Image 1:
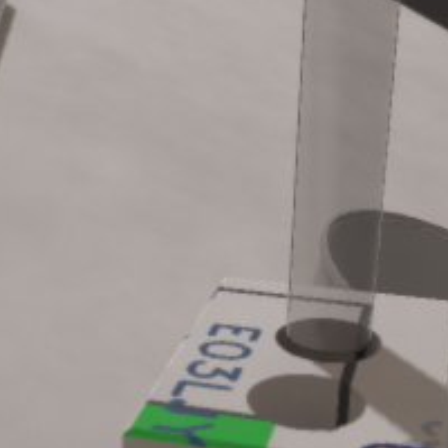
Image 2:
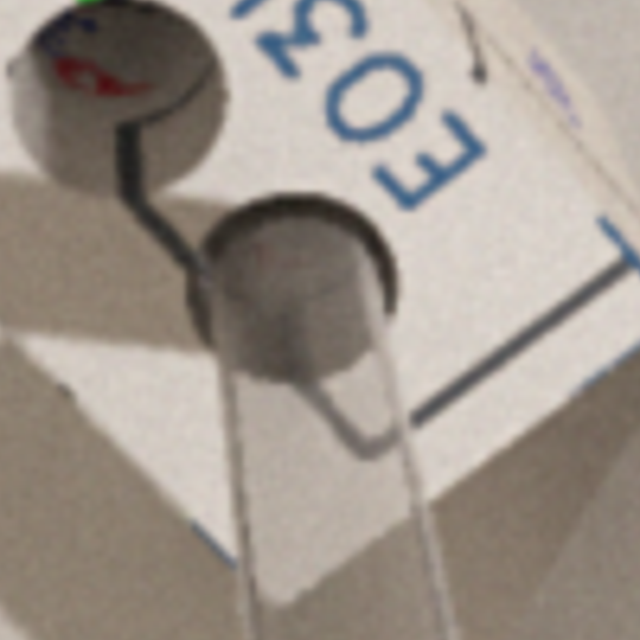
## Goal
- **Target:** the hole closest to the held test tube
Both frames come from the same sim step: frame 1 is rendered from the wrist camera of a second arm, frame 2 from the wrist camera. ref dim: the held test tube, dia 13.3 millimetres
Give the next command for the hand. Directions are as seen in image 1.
It's lined up and straight, so push it straight in.
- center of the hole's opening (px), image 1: (328, 339)
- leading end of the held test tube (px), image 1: (328, 338)
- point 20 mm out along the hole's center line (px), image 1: (336, 219)
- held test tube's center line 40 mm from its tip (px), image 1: (345, 86)
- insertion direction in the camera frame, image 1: [-0.01, 0.92, 0.40]
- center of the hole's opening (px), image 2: (293, 289)
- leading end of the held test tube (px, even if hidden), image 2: (293, 290)
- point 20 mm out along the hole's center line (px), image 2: (312, 405)
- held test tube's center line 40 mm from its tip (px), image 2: (334, 542)
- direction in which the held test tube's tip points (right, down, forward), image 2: [-0.02, -0.43, 0.90]
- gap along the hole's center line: 0.1 mm
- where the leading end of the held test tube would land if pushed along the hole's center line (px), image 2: (293, 289)
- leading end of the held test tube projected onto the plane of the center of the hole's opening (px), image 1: (328, 339)
